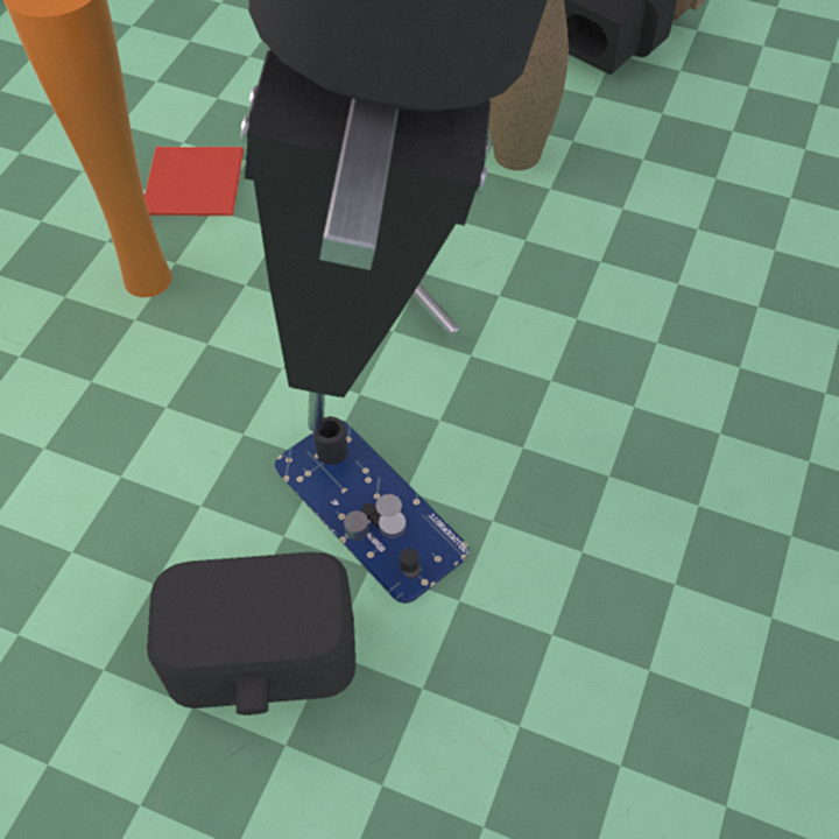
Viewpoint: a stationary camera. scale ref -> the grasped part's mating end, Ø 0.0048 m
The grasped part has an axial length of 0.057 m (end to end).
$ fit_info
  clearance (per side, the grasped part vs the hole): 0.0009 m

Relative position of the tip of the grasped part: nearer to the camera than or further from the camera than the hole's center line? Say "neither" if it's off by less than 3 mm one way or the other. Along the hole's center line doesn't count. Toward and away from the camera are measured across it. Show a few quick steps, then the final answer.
Lower end at x=315, y=426, hole at x=329, y=428
Gap along the axis ≈ 1.1 mm
Pushed straight in, it lands at x=315, y=428
Its miss has a component of 2.8 px further from the camera
Scale that way ≈ 2.73 px/mm
Offset = 2.8 / 2.73 = 1.0 mm
So: neither
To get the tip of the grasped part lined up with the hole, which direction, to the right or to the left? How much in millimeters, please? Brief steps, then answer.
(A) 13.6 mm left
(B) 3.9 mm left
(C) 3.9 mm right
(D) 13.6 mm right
Lower end at x=315, y=426, hole at x=329, y=428
Gap along the axis ≈ 1.1 mm
Pushed straight in, it lands at x=315, y=428
Its miss has a component of 12.9 px to the left
Scale that way ≈ 3.31 px/mm
Offset = 12.9 / 3.31 = 3.9 mm
So: C
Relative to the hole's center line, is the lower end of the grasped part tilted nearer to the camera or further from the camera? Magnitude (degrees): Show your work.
Lower end at x=315, y=426
10 mm back along its center line: x=316, y=407
If it were straight, that would be at x=312, y=407
The difference has a component of 0.8 px nearer to the camera
At about 2.77 px/mm, that's 0.8 / 2.77 = 0.3 mm
Its back end leans asin(0.3 / 10) = 2° that way, so its lower end points further from the camera
So: 2° further
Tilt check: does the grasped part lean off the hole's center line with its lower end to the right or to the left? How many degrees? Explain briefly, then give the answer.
Lower end at x=315, y=426
10 mm back along its center line: x=316, y=407
If it were straight, that would be at x=312, y=407
The difference has a component of 3.8 px to the right
At about 3.4 px/mm, that's 3.8 / 3.4 = 1.1 mm
Its back end leans asin(1.1 / 10) = 6° that way, so its lower end points to the left
So: 6° left
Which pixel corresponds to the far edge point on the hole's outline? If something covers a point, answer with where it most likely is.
x=327, y=420
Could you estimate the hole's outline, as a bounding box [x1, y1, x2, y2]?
[318, 419, 340, 438]
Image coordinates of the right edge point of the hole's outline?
x=340, y=427
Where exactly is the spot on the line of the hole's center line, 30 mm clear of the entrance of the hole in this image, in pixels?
x=320, y=369
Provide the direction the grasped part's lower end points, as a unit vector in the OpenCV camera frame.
[-0.11, 0.55, 0.83]
